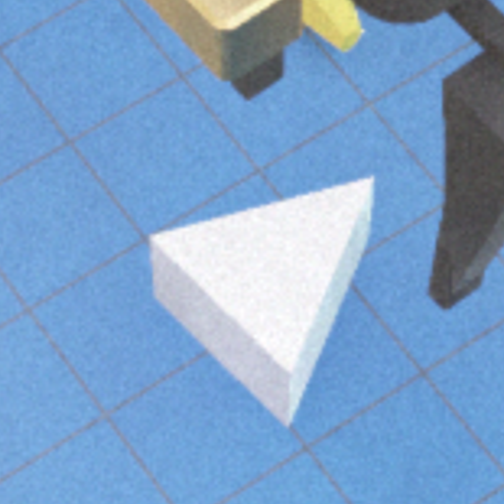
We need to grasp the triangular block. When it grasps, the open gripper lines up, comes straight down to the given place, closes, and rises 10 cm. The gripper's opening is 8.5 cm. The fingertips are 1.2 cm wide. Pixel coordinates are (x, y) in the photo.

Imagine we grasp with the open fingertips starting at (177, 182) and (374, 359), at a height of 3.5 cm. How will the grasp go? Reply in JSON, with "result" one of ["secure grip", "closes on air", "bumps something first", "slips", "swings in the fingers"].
{"result": "secure grip"}
